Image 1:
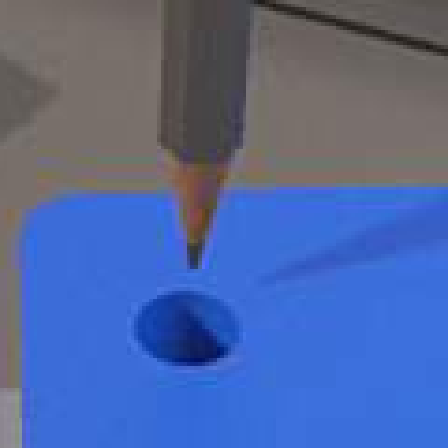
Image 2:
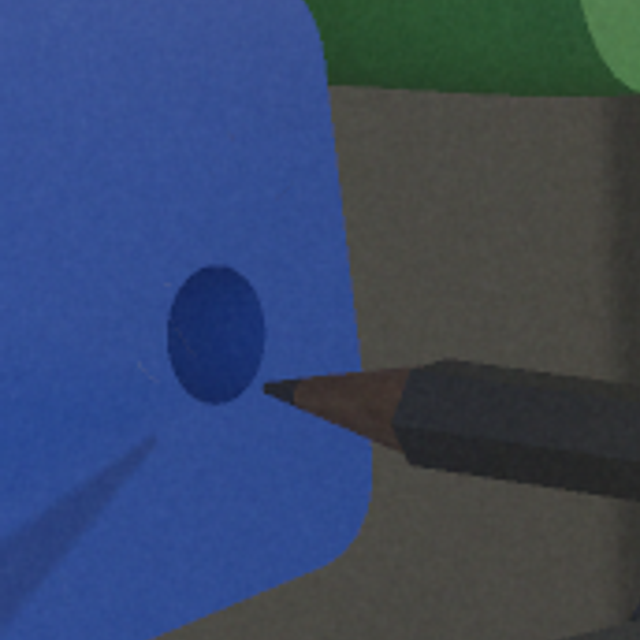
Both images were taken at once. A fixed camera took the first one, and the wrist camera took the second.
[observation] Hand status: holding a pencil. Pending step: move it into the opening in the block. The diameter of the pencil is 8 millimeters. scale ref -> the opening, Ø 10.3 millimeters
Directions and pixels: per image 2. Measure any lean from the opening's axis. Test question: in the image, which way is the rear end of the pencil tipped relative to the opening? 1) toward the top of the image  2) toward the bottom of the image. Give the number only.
2
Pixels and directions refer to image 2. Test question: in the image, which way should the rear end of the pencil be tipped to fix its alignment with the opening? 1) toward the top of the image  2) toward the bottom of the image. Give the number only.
1
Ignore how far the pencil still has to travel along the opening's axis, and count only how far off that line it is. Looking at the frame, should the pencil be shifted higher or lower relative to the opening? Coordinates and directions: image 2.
Higher
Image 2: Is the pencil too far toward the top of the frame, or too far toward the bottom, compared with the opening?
Too far toward the bottom
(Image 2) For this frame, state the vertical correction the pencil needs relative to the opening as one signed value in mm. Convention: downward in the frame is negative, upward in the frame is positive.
+4.0 mm
